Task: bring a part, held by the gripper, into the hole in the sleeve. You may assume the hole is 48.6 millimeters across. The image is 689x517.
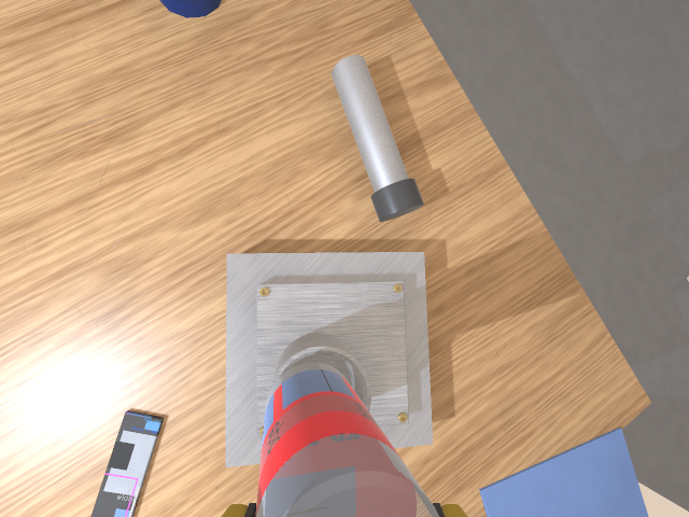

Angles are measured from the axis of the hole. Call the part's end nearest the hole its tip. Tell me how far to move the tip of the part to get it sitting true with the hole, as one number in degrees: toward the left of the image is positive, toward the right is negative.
-4°

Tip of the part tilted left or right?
Left

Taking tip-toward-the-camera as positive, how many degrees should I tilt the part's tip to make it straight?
-2 degrees

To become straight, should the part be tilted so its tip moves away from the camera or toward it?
It should be tilted so its tip moves away from the camera.

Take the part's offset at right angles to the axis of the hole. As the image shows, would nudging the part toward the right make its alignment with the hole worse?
No
